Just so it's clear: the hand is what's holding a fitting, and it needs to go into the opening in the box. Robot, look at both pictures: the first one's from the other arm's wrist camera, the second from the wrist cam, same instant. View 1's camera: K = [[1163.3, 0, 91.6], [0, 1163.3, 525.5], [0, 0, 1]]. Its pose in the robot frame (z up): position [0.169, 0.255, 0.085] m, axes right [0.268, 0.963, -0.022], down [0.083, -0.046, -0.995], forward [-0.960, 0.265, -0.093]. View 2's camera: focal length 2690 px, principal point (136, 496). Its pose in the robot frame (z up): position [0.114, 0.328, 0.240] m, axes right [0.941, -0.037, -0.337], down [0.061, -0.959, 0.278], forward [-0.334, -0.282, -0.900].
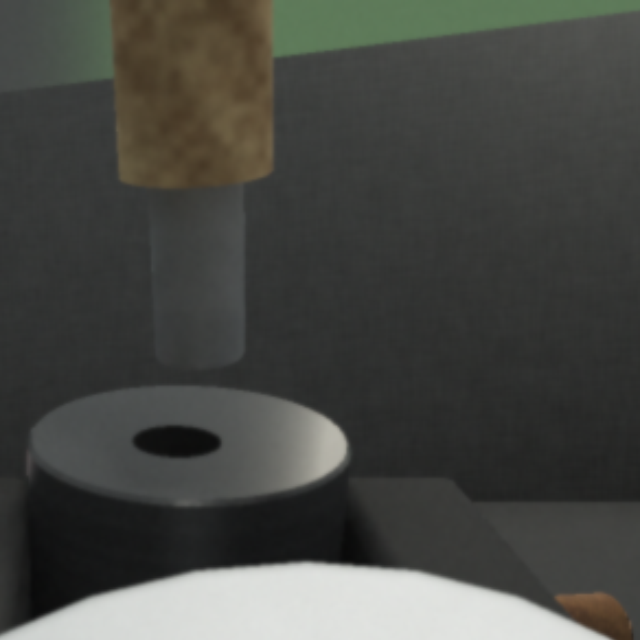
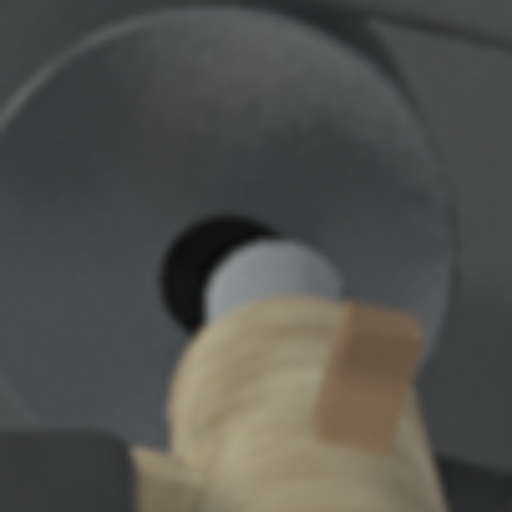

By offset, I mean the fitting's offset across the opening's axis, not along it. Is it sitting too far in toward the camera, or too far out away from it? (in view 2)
Too far in toward the camera
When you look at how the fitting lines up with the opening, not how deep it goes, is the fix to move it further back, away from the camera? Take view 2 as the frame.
Yes
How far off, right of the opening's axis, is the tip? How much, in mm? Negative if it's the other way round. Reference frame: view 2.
+2.7
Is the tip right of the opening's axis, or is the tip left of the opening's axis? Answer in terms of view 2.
Right
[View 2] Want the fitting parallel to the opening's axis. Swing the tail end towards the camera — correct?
Yes
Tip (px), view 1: (199, 355)
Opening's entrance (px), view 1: (176, 441)
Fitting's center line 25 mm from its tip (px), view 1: (192, 63)
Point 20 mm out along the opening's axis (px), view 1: (183, 231)
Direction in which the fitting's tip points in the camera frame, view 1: [0.06, 0.89, 0.44]
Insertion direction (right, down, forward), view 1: [0.00, 0.90, 0.43]
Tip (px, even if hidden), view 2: (275, 304)
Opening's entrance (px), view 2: (227, 280)
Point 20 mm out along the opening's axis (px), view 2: (239, 378)
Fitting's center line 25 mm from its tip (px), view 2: (301, 473)
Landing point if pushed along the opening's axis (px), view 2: (267, 263)
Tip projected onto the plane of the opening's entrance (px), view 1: (196, 449)
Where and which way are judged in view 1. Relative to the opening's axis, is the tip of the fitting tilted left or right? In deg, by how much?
Right, 4 deg
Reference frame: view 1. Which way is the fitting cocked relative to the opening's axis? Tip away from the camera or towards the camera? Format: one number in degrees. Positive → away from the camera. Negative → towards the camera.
+1
